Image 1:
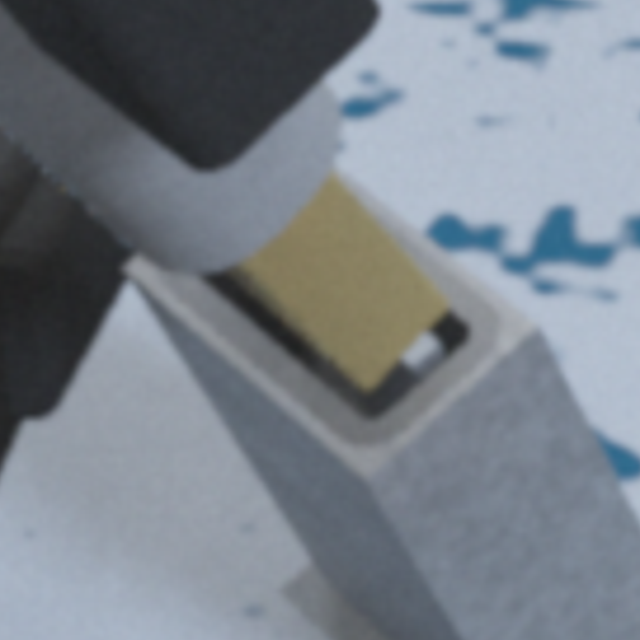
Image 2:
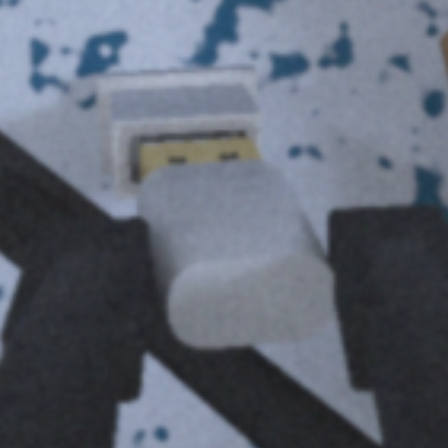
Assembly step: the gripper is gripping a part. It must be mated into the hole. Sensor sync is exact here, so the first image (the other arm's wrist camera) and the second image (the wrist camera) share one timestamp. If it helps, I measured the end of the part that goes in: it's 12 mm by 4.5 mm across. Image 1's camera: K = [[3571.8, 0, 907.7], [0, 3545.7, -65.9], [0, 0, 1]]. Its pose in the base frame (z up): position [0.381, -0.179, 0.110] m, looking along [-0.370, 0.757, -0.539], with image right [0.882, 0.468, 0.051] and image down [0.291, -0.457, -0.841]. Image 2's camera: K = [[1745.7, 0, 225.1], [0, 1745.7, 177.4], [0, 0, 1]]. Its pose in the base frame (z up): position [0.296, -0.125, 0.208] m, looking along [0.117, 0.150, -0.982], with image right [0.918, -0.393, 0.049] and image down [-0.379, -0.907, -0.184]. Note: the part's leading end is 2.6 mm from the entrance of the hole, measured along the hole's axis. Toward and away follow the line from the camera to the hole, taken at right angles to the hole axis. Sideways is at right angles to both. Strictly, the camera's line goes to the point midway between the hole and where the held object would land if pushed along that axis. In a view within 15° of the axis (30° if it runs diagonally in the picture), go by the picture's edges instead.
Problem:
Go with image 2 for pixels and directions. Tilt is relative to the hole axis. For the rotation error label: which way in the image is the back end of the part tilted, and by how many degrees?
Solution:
Right, 5°
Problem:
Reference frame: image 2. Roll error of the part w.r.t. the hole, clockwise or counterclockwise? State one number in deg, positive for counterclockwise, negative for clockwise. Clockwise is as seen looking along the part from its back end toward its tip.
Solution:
0
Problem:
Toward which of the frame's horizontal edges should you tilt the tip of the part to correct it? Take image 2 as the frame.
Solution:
Toward the bottom edge
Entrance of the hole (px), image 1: [325, 296]
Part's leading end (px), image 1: [313, 265]
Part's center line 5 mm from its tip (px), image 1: [255, 204]
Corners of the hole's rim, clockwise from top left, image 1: [178, 260], [281, 173], [479, 333], [372, 427]
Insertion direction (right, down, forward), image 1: [0.22, 0.66, 0.72]
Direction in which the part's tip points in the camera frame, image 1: [0.28, 0.52, 0.81]
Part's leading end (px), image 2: [196, 160]
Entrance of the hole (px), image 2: [188, 156]
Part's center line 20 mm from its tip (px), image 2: [224, 230]
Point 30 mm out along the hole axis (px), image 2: [205, 215]
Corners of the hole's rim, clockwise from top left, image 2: [127, 135], [246, 129], [248, 177], [130, 184]
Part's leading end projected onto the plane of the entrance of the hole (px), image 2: [195, 156]
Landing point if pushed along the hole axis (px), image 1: [336, 305]
